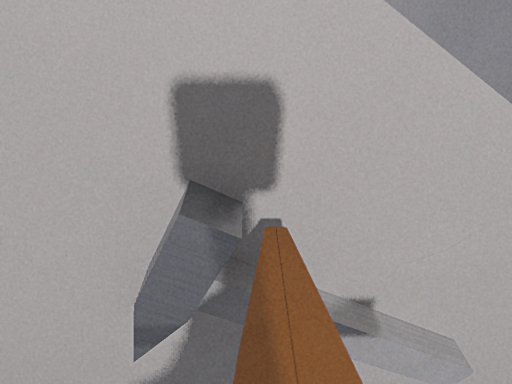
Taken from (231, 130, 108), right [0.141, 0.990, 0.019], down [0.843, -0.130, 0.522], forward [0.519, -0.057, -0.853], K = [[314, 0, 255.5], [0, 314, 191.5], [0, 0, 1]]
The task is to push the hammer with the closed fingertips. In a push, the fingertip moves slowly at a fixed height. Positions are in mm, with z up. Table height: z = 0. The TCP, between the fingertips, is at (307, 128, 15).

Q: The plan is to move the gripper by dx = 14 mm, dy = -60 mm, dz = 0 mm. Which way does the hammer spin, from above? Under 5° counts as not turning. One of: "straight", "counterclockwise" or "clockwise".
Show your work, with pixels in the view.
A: The push goes from (275, 232) to (134, 276).
In the view, it goes mostly left.
The center of mass is at (199, 277). Projected to the push's height, it's at (197, 283).
The push's line passes above the center of mass.
Pushing left, above the center of mass, turns it counterclockwise.
Answer: counterclockwise
